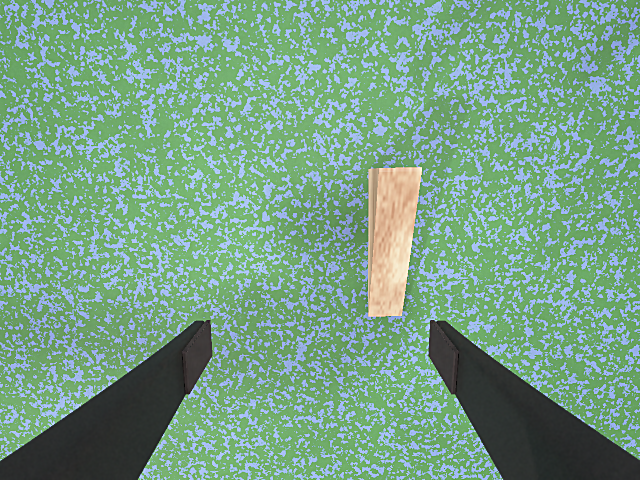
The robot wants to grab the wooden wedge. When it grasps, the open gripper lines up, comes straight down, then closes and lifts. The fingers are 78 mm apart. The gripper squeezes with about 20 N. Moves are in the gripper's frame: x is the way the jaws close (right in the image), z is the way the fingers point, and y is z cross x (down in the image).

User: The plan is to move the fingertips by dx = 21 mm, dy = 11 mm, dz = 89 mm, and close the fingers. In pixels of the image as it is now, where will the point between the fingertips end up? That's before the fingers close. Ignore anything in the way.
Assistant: [355, 289]

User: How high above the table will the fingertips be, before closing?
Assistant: 20 mm

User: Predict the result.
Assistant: The fingers miss it, and close on air.

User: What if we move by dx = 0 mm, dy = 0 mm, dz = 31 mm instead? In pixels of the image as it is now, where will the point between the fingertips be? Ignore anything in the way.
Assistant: [320, 306]

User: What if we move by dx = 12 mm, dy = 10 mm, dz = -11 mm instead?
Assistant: [355, 380]

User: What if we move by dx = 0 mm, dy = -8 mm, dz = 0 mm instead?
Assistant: [320, 315]
